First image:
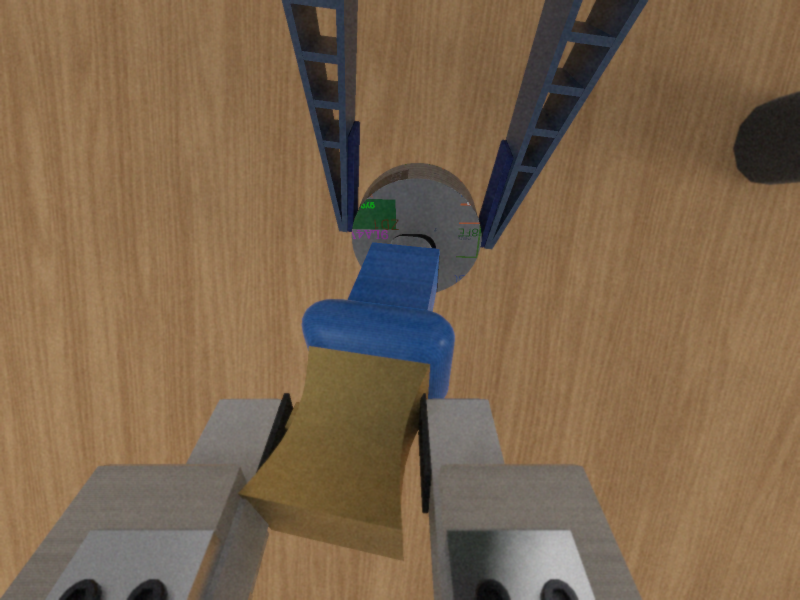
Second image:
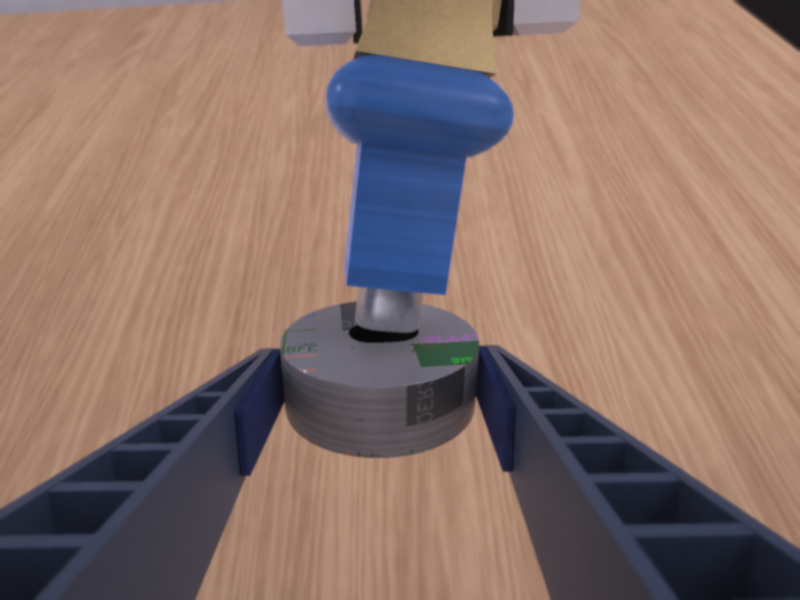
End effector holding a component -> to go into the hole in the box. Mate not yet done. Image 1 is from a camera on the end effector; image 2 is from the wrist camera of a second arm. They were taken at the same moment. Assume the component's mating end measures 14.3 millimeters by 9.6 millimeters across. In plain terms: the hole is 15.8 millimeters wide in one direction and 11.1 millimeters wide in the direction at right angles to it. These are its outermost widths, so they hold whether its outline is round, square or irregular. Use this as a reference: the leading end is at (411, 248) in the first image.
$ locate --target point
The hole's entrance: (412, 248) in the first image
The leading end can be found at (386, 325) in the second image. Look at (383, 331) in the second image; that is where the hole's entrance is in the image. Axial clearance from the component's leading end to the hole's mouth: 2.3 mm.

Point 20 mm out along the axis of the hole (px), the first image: (410, 281)
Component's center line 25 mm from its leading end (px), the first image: (395, 299)
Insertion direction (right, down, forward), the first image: [0.06, -0.60, 0.80]
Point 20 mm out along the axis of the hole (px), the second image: (383, 245)
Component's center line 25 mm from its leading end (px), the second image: (401, 211)
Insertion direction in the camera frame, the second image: [-0.01, 0.93, 0.37]
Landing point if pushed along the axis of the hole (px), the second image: (386, 334)
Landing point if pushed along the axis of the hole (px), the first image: (411, 244)
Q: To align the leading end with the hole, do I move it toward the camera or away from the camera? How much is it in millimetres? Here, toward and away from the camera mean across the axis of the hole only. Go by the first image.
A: 1 mm away
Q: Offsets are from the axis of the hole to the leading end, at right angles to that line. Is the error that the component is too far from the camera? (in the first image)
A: No
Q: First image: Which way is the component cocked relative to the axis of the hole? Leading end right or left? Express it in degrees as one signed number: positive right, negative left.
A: 7.5
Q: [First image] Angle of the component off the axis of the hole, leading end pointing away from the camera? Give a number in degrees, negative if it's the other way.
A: -7.4
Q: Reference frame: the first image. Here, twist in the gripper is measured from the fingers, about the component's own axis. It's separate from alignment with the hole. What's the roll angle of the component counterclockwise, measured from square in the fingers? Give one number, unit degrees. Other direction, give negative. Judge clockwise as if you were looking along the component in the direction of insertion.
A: 1.0
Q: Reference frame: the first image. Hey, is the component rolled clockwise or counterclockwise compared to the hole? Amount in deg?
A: 0.9 degrees clockwise
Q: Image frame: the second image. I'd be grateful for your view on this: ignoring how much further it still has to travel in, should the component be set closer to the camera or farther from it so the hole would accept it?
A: farther
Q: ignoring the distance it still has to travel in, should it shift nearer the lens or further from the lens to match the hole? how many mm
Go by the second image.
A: further from the lens, 1 mm
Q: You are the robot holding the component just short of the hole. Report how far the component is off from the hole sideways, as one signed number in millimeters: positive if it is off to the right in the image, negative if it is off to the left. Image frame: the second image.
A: +1 mm
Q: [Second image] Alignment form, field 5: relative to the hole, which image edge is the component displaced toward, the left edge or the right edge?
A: Right edge
